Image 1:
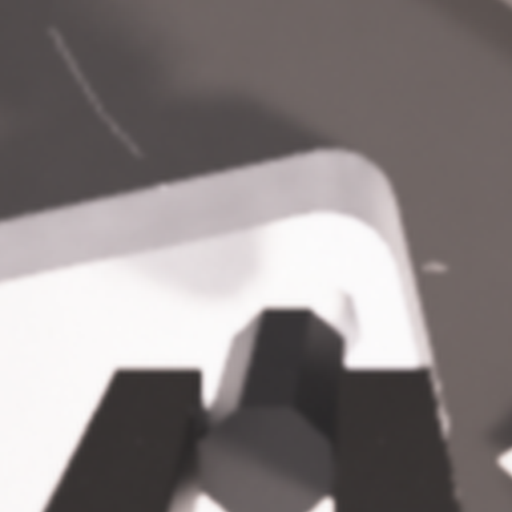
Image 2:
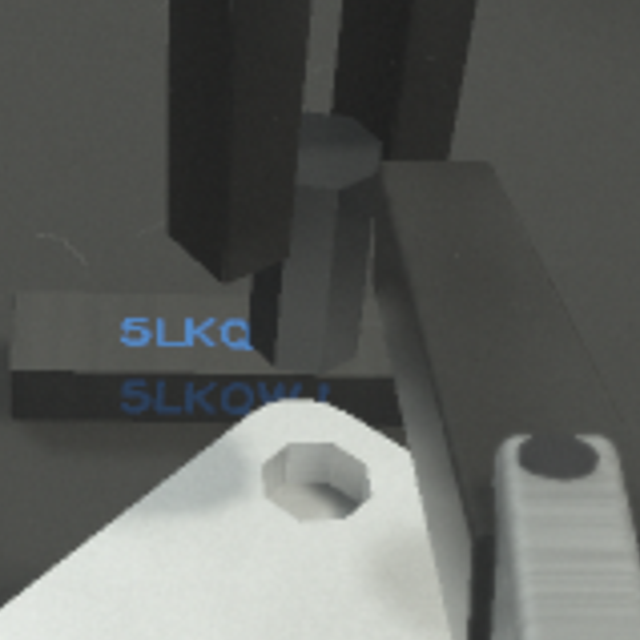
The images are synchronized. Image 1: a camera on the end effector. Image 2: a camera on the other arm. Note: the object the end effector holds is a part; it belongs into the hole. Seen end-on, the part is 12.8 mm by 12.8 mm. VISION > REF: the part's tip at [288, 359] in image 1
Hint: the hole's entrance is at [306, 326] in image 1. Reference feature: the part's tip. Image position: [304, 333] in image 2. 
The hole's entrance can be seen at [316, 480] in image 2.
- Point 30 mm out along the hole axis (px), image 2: [336, 295]
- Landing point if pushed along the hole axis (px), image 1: [298, 296]
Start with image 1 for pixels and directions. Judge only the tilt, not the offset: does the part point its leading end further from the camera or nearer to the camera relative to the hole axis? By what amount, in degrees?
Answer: 2° nearer
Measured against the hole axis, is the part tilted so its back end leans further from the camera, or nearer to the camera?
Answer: Further
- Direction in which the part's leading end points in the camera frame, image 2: [-0.03, 0.77, 0.64]
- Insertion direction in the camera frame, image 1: [0.01, -0.35, 0.94]
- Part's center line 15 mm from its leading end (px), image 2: [313, 238]
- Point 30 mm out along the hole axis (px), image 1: [294, 420]
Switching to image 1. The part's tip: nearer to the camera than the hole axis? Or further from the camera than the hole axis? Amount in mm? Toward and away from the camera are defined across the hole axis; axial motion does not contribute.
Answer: 3.6 mm nearer
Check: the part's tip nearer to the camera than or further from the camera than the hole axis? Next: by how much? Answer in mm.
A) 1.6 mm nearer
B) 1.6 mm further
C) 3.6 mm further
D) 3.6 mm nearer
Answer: D
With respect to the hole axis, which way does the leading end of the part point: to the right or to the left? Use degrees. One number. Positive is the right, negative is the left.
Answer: 1
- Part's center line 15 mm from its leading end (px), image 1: [277, 414]
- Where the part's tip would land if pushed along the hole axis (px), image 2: [291, 465]
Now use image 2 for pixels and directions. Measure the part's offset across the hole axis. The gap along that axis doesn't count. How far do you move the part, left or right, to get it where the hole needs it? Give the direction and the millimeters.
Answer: 3.3 mm right
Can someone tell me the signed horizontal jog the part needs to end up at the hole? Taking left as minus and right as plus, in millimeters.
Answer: +3.3 mm
